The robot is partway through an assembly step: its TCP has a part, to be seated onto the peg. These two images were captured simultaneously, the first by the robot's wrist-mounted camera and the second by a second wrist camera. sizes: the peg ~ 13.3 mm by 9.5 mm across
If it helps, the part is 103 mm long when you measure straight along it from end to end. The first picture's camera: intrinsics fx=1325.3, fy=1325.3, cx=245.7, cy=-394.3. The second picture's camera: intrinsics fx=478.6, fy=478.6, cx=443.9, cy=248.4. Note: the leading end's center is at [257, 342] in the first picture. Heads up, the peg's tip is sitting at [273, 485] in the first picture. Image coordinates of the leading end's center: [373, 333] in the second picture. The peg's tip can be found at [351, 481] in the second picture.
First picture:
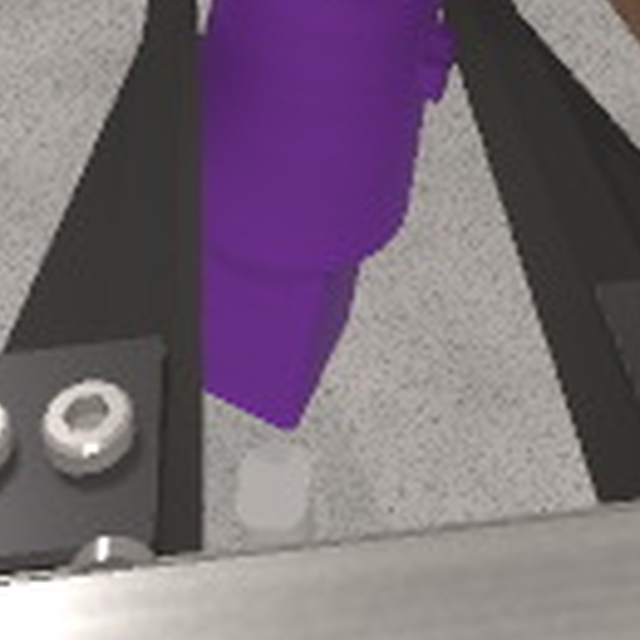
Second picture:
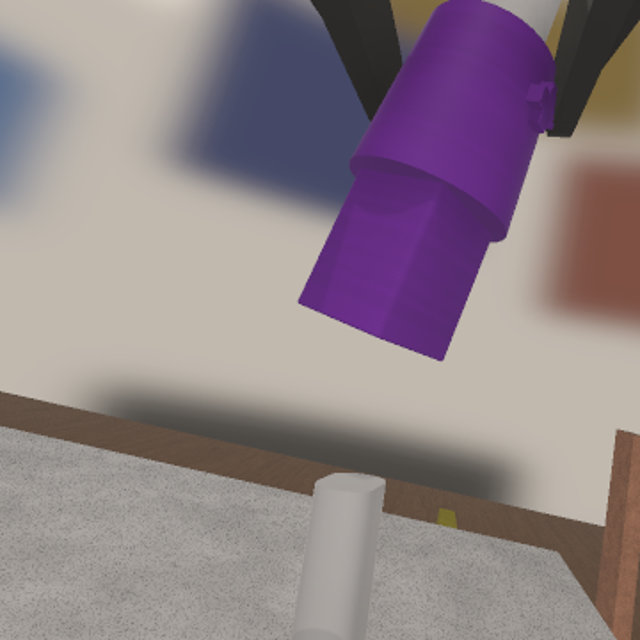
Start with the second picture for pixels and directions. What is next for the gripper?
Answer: Swing the part's back end 15.3 deg left and 5.0 deg to the far side, pivoting on its leading end. Twist it 17.8 deg counterclockwise, as seen from its back end. Shift the part 1.6 mm to the far side. Then push it straight on.
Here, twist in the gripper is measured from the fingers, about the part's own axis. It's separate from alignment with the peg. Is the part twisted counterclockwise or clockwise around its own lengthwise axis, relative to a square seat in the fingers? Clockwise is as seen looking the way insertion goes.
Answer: clockwise
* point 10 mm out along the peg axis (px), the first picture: [265, 422]
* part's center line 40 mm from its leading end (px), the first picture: [313, 69]
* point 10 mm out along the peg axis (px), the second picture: [361, 416]
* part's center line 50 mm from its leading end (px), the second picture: [478, 88]
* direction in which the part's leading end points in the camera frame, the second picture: [-0.38, 0.91, -0.20]
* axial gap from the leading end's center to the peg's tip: 23.7 mm
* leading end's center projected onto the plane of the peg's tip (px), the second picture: [351, 483]
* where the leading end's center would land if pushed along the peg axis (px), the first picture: [276, 495]
